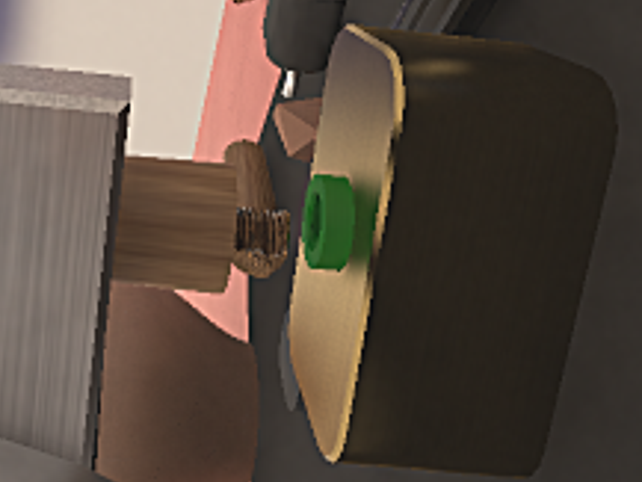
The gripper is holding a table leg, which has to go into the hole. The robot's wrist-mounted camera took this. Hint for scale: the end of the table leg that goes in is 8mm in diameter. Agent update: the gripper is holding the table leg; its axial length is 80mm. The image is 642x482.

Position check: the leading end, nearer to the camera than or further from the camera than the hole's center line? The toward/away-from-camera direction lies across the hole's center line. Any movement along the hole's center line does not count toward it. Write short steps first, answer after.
Leading end at (285, 233), hole at (313, 220)
Gap along the axis ≈ 3.8 mm
Pushed straight in, it lands at (306, 236)
Its miss has a component of 5.7 px further from the camera
Scale that way ≈ 1.44 px/mm
Offset = 5.7 / 1.44 = 4.0 mm
Final answer: further

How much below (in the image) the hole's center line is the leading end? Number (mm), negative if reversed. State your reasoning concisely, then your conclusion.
Leading end at (285, 233), hole at (313, 220)
Gap along the axis ≈ 3.8 mm
Pushed straight in, it lands at (306, 236)
Its miss has a component of 16.0 px toward the bottom of the picture
Scale that way ≈ 5.98 px/mm
Offset = 16.0 / 5.98 = 2.7 mm
Final answer: 2.7

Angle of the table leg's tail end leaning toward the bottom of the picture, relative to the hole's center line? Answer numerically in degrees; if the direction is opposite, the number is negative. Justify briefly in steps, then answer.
Leading end at (285, 233)
20 mm back along its center line: (169, 222)
If it were straight, that would be at (169, 222)
The difference has a component of 0.0 px toward the top of the picture
At about 5.95 px/mm, that's 0.0 / 5.95 = 0.0 mm
Its tail end leans asin(0.0 / 20) = 0° that way
Final answer: 0
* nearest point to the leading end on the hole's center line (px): (291, 218)
